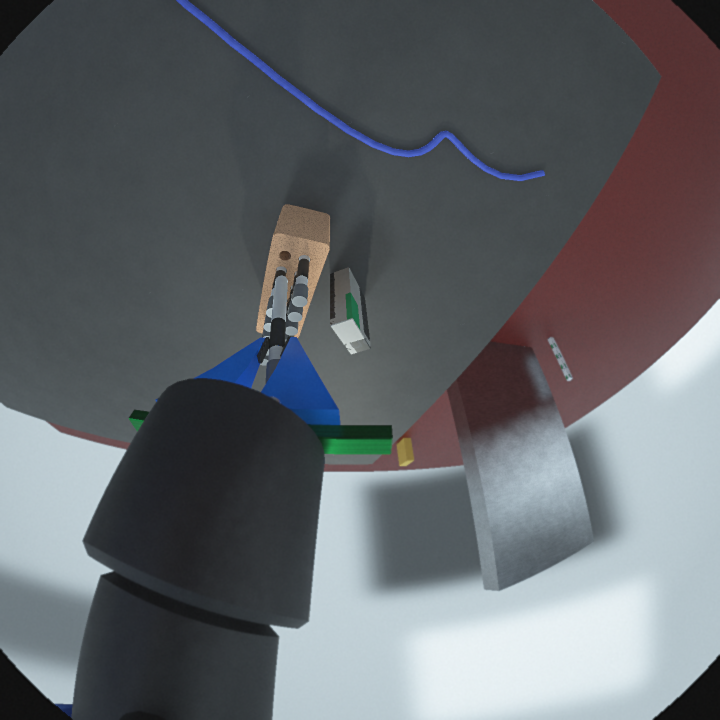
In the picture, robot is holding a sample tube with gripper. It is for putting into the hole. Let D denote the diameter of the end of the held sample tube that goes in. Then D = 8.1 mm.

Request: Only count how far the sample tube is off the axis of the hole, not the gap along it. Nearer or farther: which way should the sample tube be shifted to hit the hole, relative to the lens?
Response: Farther
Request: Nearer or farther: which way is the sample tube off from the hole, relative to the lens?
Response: Nearer
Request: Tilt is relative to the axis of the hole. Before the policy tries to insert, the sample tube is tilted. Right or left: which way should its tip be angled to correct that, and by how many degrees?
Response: Right, 3.3 degrees
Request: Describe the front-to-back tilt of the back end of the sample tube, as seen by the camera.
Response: Leaning toward the camera
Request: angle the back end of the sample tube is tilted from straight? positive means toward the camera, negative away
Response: +5.1°
